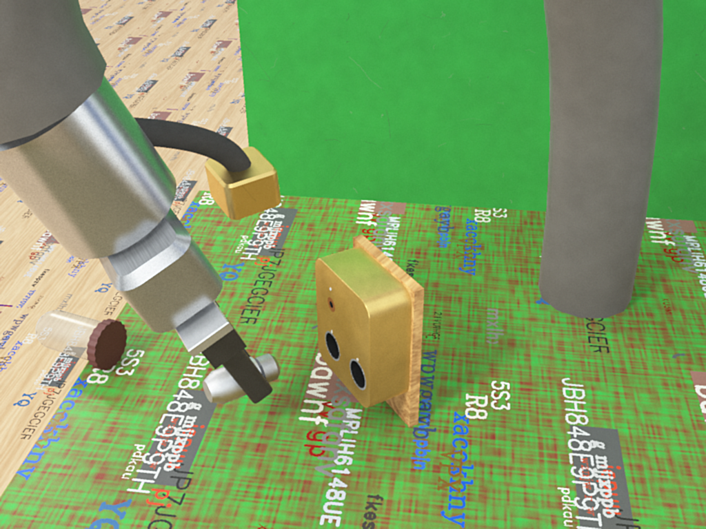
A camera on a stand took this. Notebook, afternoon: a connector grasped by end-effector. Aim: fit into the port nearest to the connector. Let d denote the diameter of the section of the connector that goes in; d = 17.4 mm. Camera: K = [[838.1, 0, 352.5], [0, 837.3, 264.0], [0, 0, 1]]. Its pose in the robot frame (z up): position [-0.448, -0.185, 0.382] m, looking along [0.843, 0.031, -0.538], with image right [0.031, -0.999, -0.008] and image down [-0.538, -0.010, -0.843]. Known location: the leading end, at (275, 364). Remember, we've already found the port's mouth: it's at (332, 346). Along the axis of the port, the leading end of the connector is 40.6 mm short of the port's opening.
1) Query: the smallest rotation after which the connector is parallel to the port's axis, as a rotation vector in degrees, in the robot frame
[0, 0, -3]
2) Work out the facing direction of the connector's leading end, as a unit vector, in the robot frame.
[0.56, -0.83, 0.00]
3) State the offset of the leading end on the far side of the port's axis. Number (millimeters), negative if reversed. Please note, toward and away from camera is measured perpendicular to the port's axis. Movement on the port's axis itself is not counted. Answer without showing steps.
-0.5
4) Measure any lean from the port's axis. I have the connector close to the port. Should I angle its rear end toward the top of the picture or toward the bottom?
Top
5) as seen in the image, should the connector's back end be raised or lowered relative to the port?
it should be raised.
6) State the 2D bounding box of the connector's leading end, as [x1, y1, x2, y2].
[271, 355, 280, 374]
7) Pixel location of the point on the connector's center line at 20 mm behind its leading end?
(247, 376)
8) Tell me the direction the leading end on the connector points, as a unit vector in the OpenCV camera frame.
[0.84, -0.30, 0.45]
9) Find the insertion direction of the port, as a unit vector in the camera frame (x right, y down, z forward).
[0.87, -0.27, 0.41]
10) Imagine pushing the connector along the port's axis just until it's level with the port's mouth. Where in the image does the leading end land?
(332, 344)
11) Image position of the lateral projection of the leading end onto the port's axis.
(275, 366)
